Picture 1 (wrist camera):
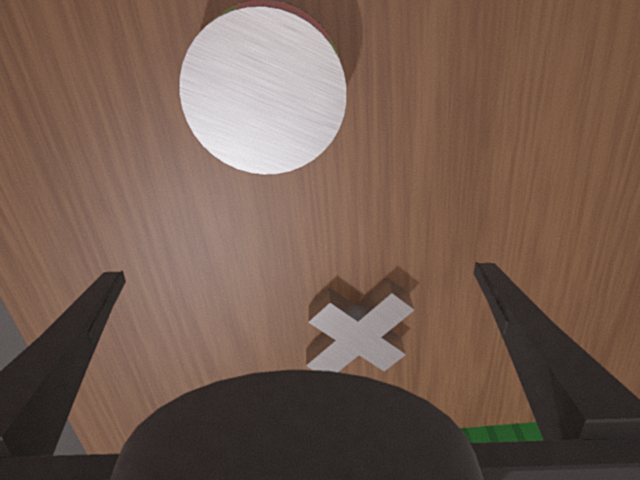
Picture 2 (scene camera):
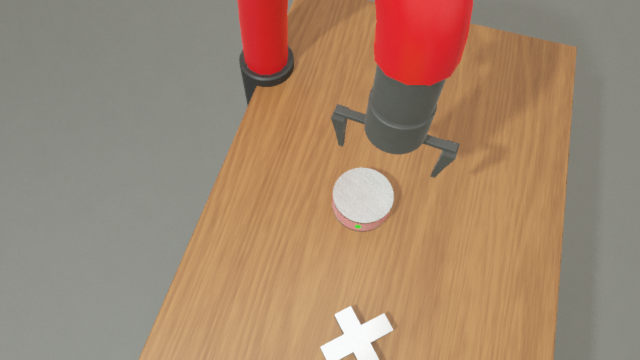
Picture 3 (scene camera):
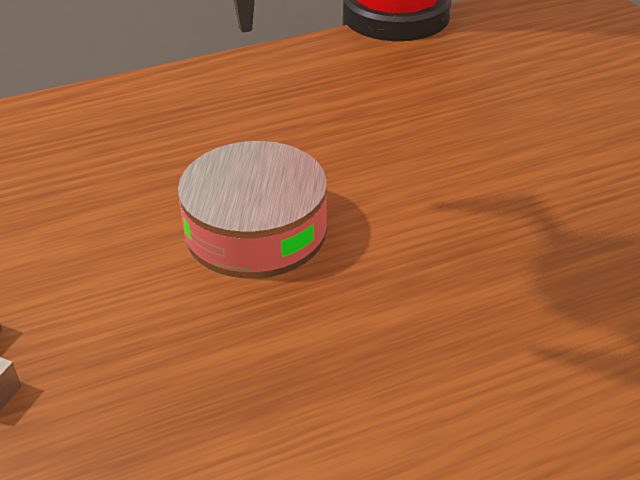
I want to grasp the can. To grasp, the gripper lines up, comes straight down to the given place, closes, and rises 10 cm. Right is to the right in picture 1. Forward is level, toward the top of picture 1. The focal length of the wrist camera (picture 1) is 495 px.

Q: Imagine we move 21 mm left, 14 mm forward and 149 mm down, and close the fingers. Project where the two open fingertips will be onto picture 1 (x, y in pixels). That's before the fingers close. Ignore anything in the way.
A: (165, 91) and (359, 88)

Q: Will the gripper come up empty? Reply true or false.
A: false

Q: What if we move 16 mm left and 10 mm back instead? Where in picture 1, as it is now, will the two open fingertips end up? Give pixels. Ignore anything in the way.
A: (77, 304) and (416, 295)

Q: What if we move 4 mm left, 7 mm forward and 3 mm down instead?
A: (109, 248) and (461, 240)

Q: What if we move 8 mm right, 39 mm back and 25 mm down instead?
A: (188, 320) and (459, 313)
